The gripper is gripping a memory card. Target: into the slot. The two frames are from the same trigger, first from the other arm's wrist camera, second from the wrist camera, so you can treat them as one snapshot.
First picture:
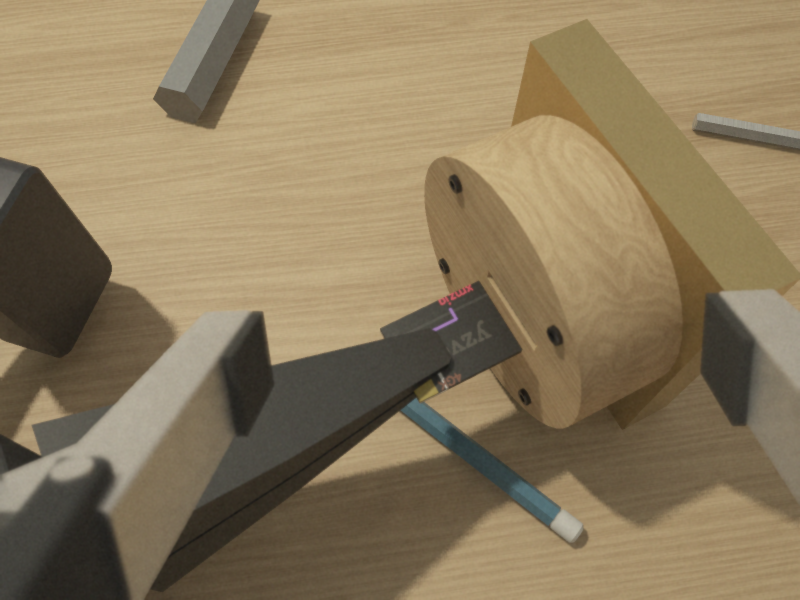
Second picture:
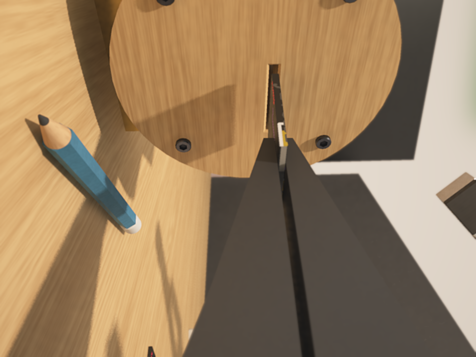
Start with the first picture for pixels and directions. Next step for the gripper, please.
It's lined up and straight, so guide it straight in.
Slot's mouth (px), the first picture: [511, 310]
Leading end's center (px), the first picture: [500, 315]
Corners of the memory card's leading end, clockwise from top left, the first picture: [479, 280], [522, 349], [521, 352], [478, 283]
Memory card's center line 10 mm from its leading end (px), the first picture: [469, 330]
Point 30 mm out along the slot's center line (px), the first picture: [417, 355]
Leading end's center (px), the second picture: [272, 107]
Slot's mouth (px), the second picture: [271, 100]
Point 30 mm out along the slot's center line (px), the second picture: [281, 166]
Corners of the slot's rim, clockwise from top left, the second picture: [269, 65], [278, 65], [273, 130], [265, 130]
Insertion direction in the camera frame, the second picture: [-0.04, -0.71, 0.71]
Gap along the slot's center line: 4 mm
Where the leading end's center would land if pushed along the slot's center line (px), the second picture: [271, 100]
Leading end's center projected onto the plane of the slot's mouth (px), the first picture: [511, 310]
